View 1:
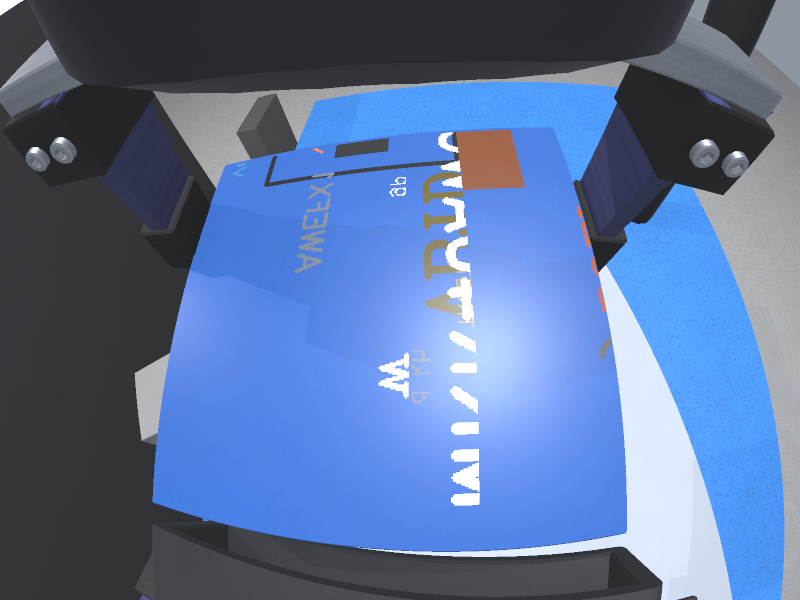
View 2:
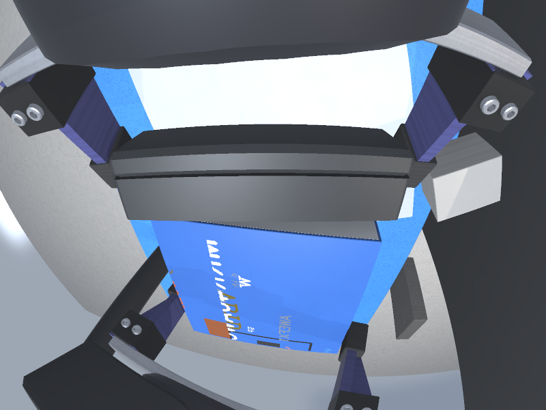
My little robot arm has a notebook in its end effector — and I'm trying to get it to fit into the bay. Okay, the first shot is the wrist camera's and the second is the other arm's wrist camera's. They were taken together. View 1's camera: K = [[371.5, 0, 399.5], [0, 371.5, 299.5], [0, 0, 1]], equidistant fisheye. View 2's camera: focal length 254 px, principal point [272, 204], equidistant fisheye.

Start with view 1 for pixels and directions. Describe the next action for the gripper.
Turn the notebook 10° clockwise, as seen from its tail end. Then push it straight in.
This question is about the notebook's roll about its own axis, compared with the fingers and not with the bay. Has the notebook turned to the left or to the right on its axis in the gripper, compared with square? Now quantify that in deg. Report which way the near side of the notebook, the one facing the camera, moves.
10° left
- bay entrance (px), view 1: [368, 567]
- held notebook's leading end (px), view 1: [367, 536]
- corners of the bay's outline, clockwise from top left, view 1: [171, 526], [228, 523], [609, 552], [635, 582]
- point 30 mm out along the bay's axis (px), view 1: [372, 408]
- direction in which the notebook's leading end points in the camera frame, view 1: [-0.02, 0.91, -0.41]
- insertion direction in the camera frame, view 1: [-0.02, 0.91, -0.41]
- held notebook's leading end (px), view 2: [260, 215]
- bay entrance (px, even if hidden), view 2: [260, 199]
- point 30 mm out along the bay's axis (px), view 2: [262, 261]
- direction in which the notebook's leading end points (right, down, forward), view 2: [0.00, -0.85, -0.53]
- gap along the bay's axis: 6 mm
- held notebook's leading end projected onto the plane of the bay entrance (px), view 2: [260, 200]
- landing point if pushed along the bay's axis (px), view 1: [367, 567]
